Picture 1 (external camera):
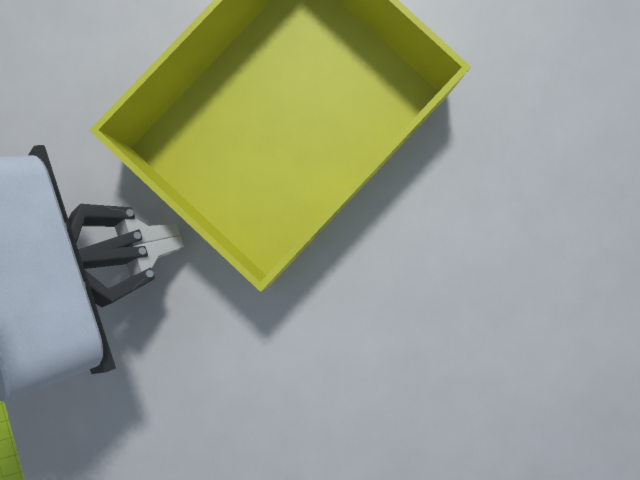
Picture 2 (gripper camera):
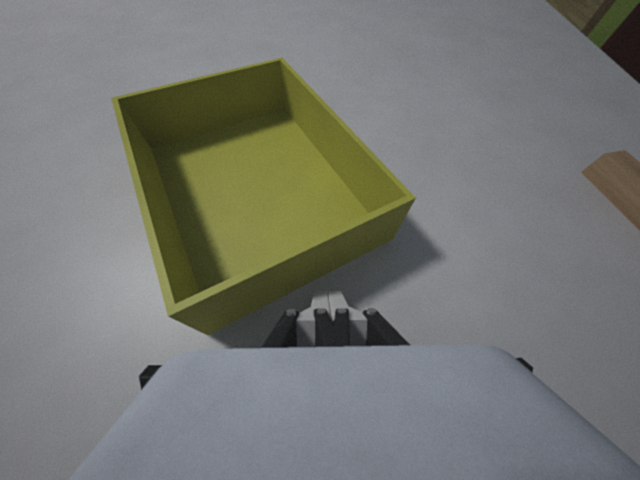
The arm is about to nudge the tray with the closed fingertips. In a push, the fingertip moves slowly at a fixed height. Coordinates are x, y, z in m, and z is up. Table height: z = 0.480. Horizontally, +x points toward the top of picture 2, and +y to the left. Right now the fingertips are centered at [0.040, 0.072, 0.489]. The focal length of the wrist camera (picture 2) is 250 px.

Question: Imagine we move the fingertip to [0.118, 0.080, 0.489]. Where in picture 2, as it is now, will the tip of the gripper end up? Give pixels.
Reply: [315, 204]

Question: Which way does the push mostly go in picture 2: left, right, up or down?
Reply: up

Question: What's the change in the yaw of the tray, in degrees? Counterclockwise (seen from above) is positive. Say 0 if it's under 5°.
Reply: 16

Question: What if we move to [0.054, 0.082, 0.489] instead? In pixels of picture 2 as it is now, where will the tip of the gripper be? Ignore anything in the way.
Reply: [311, 282]

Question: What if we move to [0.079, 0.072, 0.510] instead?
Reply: [328, 232]
